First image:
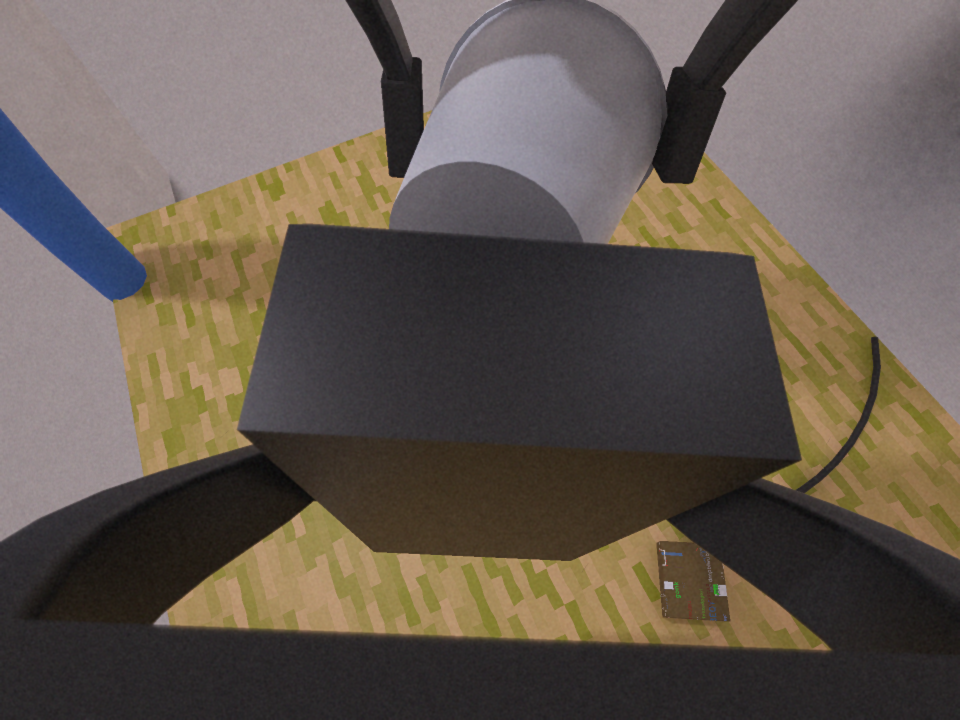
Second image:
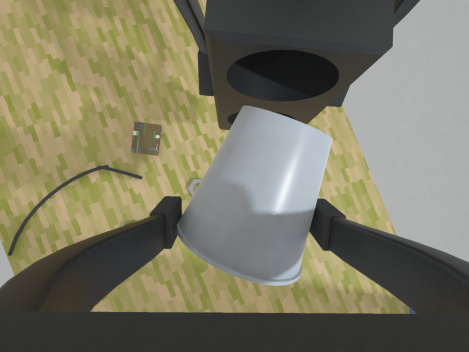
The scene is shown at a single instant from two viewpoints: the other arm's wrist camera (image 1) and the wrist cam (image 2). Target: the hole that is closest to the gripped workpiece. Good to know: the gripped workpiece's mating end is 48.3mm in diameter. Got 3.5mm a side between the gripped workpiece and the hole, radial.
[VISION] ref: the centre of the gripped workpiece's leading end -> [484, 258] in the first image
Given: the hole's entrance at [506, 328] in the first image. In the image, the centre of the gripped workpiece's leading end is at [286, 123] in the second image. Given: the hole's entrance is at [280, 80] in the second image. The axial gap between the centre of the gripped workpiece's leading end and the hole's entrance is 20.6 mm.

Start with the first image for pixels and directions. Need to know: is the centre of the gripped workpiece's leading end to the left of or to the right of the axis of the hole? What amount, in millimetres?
5.4 mm left
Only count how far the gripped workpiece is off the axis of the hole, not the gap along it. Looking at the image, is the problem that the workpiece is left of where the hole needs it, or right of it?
It's left of it.
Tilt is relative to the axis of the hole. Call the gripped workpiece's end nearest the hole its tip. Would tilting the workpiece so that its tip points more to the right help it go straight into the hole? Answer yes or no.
yes
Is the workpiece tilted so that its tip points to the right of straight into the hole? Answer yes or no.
no
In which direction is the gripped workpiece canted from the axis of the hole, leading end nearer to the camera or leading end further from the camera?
nearer
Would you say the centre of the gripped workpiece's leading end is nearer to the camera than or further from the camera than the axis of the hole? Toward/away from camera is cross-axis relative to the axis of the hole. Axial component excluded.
further
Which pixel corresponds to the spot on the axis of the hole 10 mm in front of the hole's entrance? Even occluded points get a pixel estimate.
[507, 288]
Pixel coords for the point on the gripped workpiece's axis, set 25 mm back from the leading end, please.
[511, 201]
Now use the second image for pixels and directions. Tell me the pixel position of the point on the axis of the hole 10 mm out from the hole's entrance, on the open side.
[279, 100]
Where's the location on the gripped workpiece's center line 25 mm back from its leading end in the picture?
[268, 168]
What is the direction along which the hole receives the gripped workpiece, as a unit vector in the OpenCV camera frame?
[0.08, -0.99, 0.08]
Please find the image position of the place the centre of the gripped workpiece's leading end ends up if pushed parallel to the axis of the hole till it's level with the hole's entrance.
[289, 84]
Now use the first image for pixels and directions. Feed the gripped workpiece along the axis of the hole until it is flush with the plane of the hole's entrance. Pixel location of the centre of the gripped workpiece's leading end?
[481, 335]
